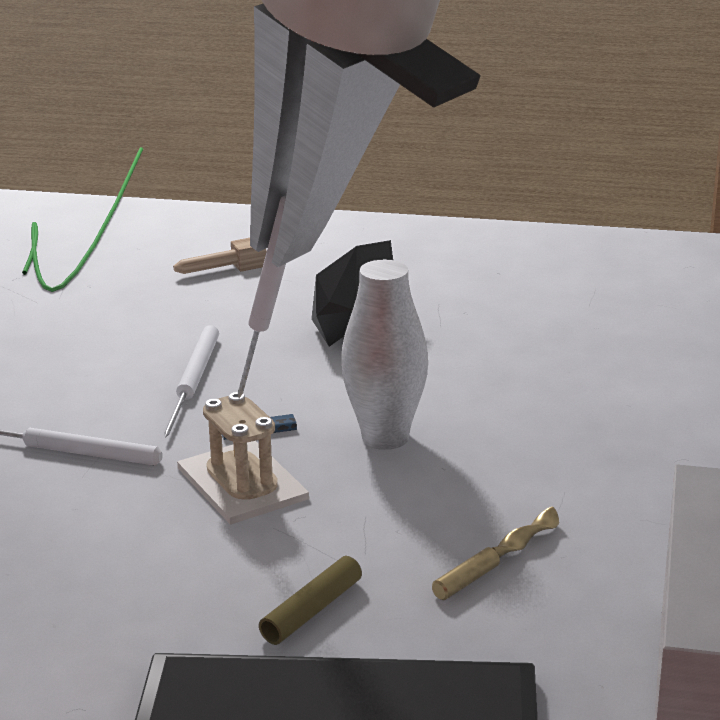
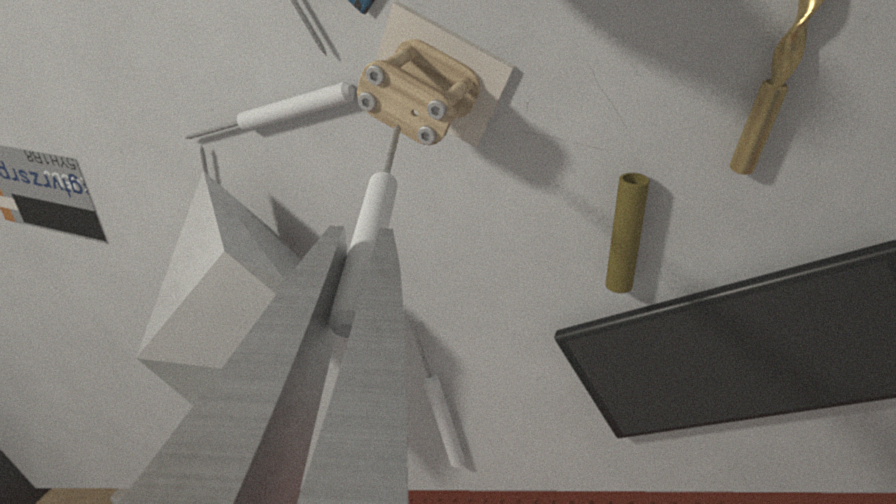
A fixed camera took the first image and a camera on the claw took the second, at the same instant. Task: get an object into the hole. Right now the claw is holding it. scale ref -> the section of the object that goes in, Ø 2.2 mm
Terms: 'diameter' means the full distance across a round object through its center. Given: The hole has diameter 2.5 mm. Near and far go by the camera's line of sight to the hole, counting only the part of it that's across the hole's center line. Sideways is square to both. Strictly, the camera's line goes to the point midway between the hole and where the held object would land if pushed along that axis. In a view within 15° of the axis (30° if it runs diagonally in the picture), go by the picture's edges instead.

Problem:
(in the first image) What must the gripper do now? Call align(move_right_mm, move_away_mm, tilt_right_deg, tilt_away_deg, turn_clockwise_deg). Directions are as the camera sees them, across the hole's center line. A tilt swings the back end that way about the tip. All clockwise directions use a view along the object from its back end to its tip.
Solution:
align(0.9, -0.6, -13, 15, 0)

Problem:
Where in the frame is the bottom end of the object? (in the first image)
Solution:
(238, 398)

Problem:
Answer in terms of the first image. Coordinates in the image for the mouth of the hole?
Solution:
(242, 421)

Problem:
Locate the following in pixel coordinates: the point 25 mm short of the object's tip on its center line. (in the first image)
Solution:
(251, 352)

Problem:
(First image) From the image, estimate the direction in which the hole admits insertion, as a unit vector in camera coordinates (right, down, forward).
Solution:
[0.01, 0.88, 0.47]

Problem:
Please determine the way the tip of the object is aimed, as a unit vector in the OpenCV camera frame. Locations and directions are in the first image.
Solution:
[-0.24, 0.73, 0.64]

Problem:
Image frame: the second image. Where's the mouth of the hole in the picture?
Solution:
(414, 113)

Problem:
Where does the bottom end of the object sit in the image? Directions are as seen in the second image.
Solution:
(398, 124)

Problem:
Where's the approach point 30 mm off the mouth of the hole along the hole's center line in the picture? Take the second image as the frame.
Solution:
(372, 148)

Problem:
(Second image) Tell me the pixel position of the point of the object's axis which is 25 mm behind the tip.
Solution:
(389, 160)

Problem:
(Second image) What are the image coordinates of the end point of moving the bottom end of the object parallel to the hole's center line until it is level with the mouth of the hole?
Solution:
(411, 113)

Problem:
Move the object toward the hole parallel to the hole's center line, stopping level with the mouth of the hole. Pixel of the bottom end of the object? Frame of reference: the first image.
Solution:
(240, 421)

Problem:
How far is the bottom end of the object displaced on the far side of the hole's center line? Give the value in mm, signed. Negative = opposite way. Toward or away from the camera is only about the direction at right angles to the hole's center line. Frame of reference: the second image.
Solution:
0.9

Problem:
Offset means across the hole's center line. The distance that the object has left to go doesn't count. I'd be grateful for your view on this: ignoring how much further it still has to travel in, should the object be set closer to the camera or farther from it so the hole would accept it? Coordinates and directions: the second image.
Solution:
closer
